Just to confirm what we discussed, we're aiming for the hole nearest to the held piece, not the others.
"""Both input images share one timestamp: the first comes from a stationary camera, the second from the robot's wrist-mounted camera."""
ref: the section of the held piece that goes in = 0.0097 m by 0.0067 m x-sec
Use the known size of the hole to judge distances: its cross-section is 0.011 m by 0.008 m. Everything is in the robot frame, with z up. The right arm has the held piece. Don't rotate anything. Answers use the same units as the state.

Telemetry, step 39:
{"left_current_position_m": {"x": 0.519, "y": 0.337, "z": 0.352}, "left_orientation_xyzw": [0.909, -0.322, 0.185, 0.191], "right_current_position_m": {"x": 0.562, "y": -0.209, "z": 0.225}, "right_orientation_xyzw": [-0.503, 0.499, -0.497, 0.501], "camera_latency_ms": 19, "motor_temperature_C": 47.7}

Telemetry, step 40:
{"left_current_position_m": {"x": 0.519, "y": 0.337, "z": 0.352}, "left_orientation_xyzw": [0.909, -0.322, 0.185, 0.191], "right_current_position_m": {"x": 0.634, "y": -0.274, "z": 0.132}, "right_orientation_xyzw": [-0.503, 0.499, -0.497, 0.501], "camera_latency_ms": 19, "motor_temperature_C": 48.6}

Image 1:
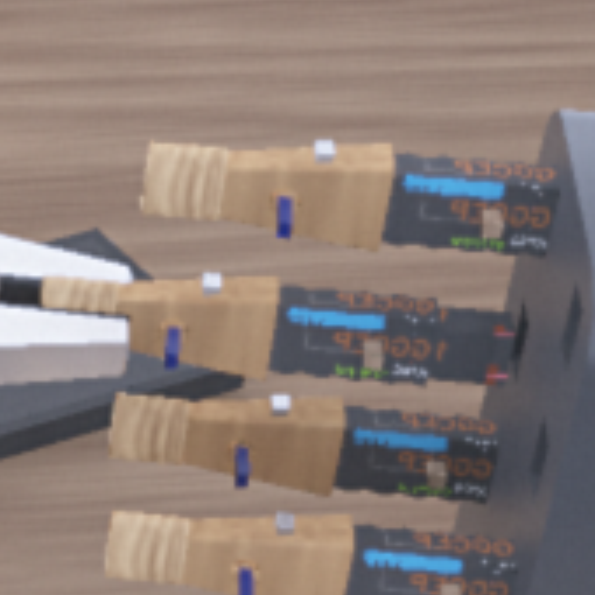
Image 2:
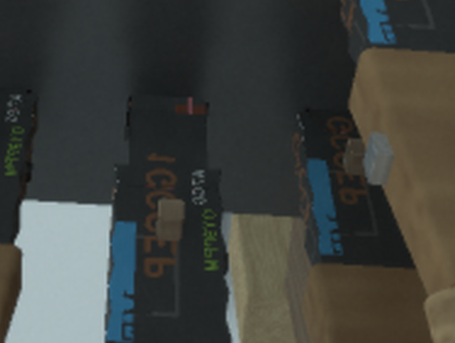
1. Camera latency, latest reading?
19 ms
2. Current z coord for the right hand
0.132 m
